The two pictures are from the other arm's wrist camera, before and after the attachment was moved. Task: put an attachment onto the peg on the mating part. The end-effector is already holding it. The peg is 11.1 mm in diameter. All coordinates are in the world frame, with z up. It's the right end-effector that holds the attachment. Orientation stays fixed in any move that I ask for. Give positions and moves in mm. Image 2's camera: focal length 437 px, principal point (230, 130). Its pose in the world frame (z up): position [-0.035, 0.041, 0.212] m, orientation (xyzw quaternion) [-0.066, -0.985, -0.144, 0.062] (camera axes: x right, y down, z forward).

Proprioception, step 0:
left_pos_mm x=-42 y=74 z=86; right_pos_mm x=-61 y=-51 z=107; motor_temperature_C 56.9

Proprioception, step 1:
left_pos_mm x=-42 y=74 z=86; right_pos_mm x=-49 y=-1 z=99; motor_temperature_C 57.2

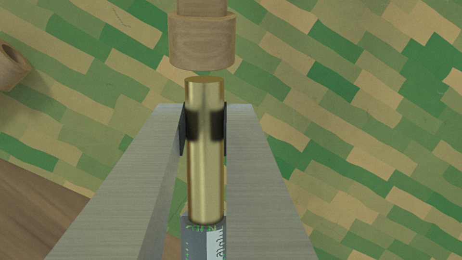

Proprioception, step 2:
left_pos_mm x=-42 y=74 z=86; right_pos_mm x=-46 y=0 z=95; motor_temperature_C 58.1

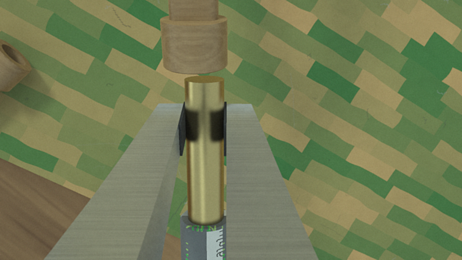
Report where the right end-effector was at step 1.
x=-49 y=-1 z=99
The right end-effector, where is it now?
x=-46 y=0 z=95
